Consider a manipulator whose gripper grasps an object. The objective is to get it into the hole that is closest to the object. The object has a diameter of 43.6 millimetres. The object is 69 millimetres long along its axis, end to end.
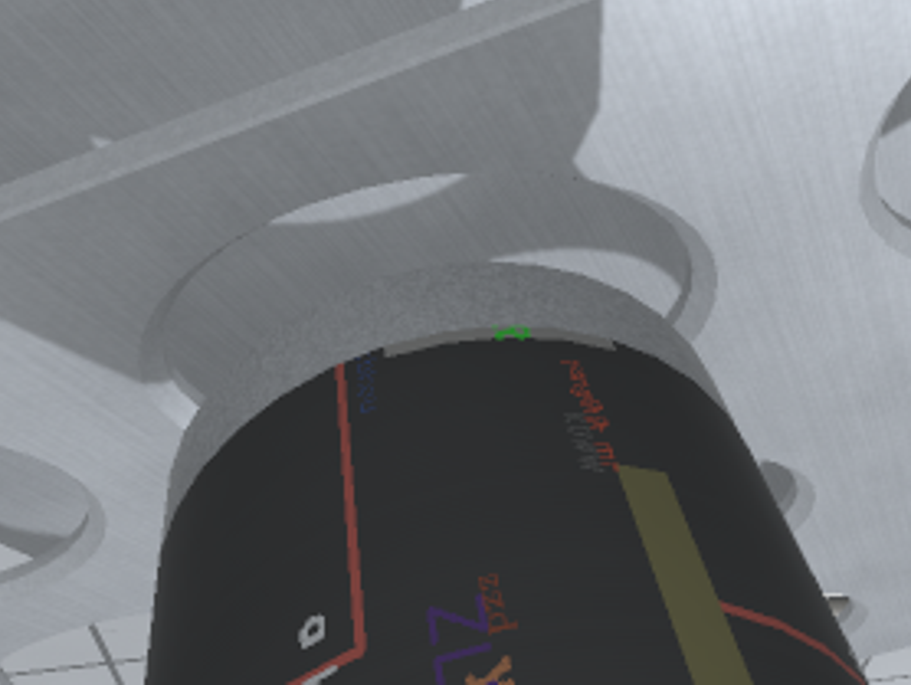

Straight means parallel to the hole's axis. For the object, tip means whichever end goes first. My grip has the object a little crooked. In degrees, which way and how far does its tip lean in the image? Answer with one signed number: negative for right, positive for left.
2°
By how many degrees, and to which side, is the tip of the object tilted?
2° to the left
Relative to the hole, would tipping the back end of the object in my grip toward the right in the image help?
No
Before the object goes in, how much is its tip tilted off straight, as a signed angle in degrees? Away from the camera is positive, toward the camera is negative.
+21°
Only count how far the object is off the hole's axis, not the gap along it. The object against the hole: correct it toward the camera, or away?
away
